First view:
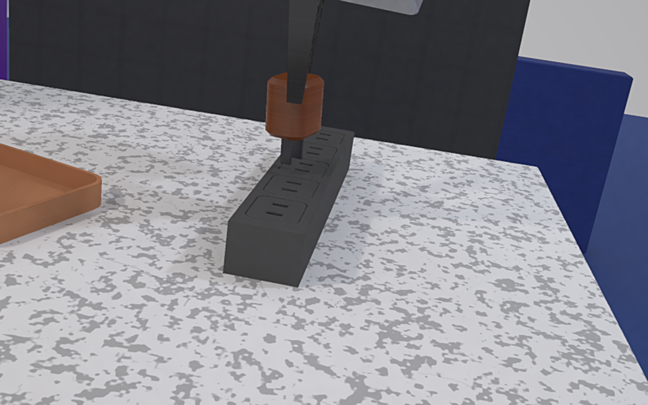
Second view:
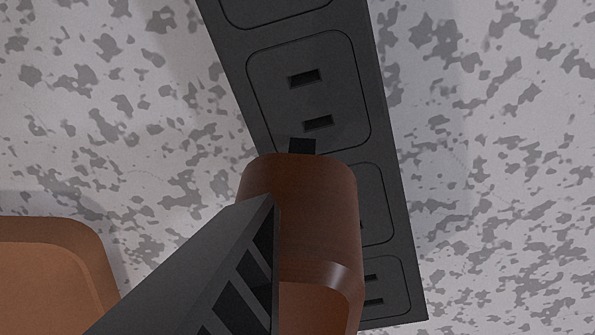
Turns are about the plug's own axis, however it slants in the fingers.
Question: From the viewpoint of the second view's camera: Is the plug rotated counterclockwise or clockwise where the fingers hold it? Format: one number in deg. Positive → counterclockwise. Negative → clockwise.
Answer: -25
